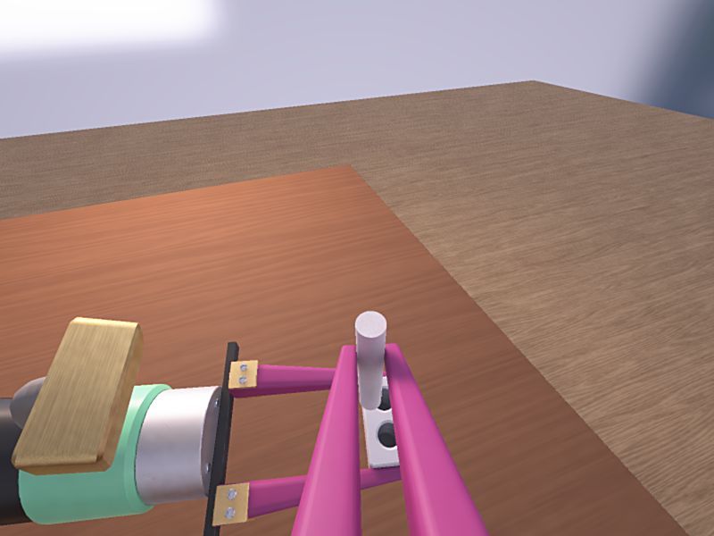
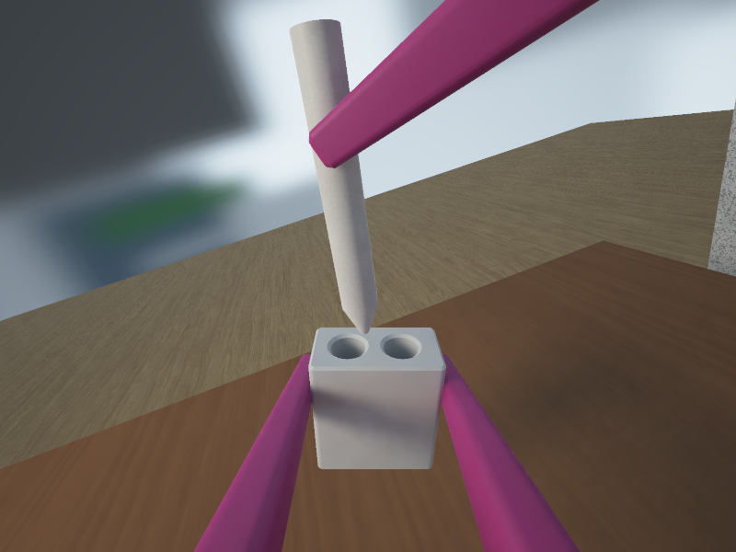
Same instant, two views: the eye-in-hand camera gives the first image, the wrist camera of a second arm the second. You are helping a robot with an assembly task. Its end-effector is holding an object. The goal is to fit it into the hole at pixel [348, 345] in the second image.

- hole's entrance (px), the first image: (384, 398)
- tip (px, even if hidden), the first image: (370, 406)
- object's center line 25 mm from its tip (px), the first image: (370, 388)
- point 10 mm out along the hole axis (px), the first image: (384, 394)
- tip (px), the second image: (364, 331)
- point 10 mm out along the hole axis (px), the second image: (347, 324)
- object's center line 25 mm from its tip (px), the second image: (353, 265)
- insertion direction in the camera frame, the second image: [0.00, 0.89, 0.45]
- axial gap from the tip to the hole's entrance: 0.013 m
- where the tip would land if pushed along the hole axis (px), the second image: (364, 362)
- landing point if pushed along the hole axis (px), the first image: (369, 411)
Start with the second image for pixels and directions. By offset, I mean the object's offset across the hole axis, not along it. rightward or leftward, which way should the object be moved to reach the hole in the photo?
leftward
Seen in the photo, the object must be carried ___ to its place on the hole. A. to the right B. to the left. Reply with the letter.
B
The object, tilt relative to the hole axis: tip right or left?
right
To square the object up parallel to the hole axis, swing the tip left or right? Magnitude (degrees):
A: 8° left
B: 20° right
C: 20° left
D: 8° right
A
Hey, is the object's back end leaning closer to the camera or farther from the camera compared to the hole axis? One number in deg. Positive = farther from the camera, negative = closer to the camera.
1
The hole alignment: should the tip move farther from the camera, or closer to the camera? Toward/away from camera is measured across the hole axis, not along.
farther
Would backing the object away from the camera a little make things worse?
No
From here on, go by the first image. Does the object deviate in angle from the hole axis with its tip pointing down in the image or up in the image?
down
